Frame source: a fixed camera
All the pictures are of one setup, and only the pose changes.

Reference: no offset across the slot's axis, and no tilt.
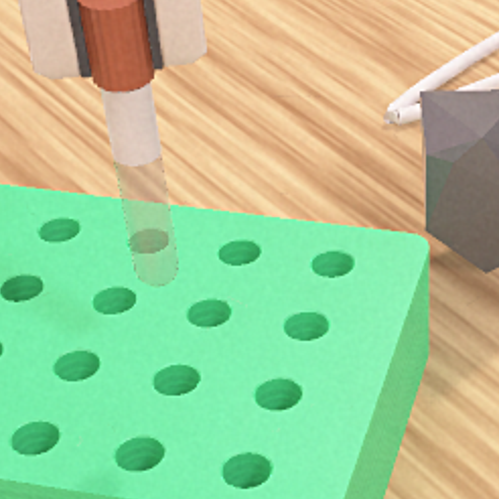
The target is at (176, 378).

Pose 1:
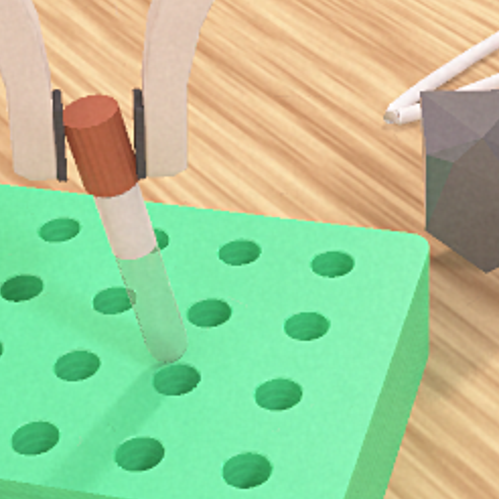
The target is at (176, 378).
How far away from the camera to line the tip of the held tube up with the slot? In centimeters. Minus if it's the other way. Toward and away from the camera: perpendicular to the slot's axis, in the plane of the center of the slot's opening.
-0.50

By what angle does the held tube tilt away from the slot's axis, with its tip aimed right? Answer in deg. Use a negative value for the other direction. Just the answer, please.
7
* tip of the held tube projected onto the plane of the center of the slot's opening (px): (173, 362)
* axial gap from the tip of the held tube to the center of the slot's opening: 0.14 cm

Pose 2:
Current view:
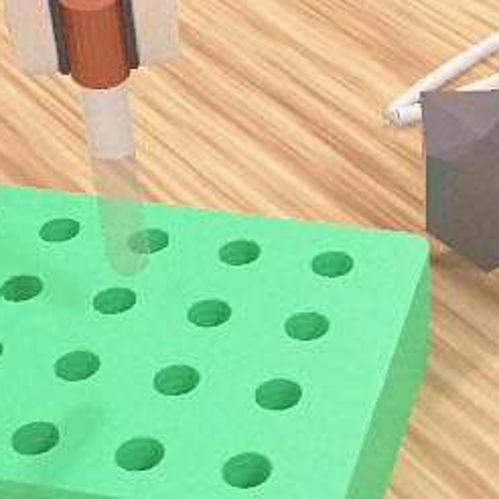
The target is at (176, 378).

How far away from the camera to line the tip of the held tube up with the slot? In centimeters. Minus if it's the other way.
-1.25

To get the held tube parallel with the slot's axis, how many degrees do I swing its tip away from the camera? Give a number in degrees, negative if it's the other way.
0

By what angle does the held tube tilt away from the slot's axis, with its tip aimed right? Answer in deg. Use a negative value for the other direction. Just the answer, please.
-2
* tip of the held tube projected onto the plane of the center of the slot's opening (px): (143, 342)
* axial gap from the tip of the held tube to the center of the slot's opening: 1.81 cm

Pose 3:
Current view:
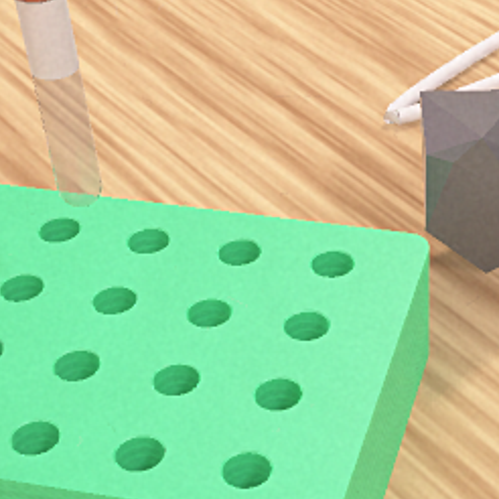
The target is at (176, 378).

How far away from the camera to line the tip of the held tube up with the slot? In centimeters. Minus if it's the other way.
-1.37

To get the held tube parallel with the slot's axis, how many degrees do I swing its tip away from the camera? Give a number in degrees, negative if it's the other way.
0

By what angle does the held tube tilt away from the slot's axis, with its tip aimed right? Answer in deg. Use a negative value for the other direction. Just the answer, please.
0
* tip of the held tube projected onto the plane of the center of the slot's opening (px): (112, 344)
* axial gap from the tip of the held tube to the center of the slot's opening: 3.45 cm

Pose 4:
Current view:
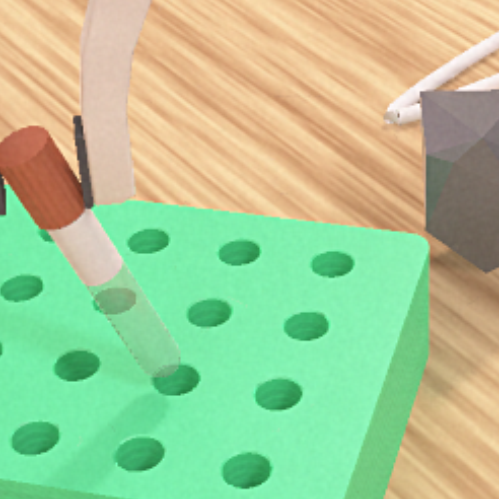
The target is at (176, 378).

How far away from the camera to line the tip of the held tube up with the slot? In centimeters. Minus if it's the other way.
0.12

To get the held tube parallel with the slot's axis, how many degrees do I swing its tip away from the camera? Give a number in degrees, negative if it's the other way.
-1

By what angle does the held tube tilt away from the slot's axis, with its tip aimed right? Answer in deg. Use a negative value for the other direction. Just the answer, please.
18
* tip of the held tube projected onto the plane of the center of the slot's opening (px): (170, 383)
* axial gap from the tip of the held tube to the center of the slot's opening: 0.36 cm

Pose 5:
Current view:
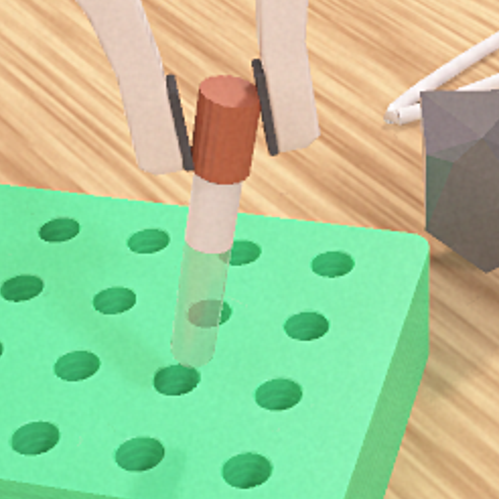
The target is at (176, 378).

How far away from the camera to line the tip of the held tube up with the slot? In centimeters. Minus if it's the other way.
0.91

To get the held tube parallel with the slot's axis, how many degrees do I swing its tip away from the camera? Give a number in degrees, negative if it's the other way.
0

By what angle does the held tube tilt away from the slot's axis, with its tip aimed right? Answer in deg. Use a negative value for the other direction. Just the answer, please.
-13
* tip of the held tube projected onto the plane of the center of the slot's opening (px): (197, 407)
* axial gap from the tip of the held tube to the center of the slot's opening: 1.14 cm

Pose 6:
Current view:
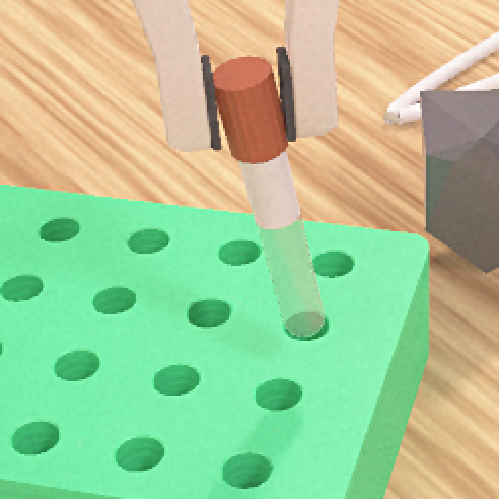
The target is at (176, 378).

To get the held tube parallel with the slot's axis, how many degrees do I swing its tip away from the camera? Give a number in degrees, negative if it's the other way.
0

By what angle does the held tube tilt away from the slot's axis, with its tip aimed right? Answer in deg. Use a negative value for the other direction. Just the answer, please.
7
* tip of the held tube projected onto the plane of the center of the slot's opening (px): (310, 371)
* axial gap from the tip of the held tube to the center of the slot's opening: 1.04 cm

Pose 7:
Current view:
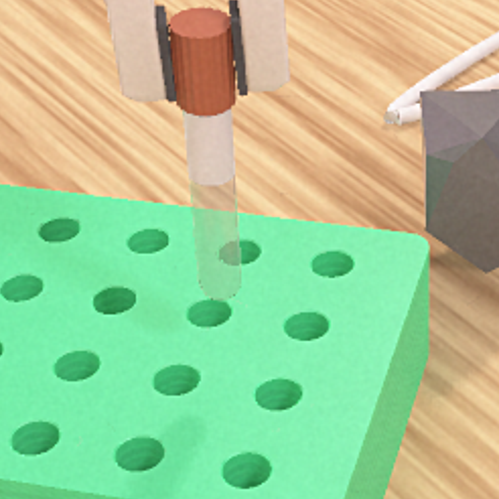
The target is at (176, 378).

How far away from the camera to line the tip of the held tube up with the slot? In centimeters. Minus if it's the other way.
-0.31

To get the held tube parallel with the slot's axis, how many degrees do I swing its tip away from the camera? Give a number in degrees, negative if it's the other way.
-1

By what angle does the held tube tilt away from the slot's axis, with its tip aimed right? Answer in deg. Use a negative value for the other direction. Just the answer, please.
-3
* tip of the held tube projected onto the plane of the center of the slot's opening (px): (229, 360)
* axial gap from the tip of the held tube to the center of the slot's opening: 1.65 cm
